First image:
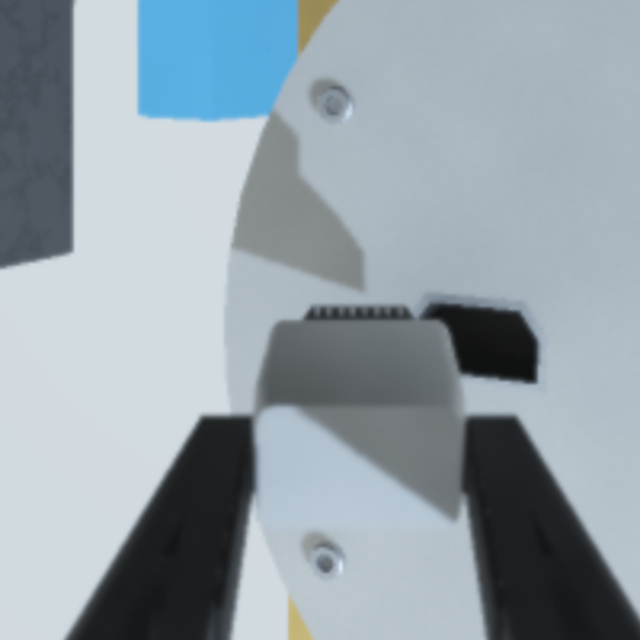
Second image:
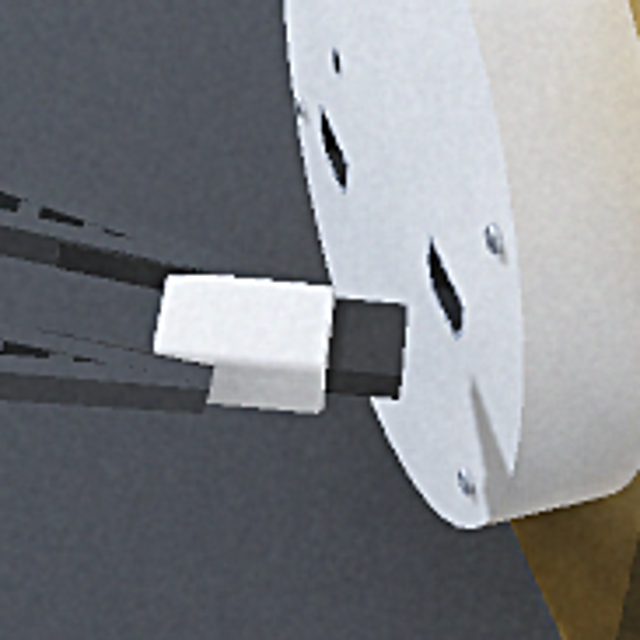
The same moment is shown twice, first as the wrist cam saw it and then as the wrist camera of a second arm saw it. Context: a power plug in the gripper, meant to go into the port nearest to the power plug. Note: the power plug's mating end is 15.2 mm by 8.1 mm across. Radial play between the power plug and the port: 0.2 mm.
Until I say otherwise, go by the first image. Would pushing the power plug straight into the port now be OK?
No. Tilt the power plug's back end 22 deg left and 2 deg up in the image, pivoting on its tip. Shift the power plug 10.3 mm right and 1.5 mm down in the image. Then slide it straight in.
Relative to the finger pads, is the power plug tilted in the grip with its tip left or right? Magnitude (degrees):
0 deg
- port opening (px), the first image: (473, 341)
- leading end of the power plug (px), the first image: (358, 340)
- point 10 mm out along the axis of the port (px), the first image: (447, 361)
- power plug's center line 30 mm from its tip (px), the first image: (358, 435)
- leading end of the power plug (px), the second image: (403, 357)
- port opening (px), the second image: (445, 291)
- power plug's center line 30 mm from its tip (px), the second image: (209, 338)
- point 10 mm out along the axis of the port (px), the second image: (385, 304)
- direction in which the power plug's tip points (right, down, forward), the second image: [0.99, 0.10, 0.04]
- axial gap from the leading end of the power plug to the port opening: 10.4 mm
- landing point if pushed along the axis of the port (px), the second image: (466, 343)
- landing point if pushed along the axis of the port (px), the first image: (390, 321)
